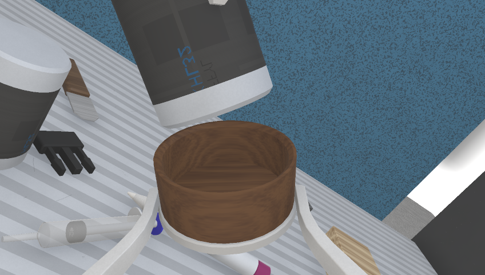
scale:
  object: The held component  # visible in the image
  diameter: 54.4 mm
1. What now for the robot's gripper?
Tilt the held component's rear end 16 deg right and 17 deg closer to the camera, pivoting on its leading end. Move the held component 2.0 mm right and 13.6 mm closer to the camera. Then push it straight in.

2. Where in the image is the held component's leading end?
(218, 108)

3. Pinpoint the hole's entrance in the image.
(225, 150)

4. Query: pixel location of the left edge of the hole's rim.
(161, 154)

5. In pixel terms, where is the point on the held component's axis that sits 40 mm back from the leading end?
(187, 23)

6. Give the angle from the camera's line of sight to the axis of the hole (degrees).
60 deg

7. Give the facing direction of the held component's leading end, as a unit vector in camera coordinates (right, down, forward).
[0.32, 0.92, 0.20]

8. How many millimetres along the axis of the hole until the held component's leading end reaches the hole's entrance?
14.9 mm

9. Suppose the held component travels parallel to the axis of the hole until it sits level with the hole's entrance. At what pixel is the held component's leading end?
(220, 137)
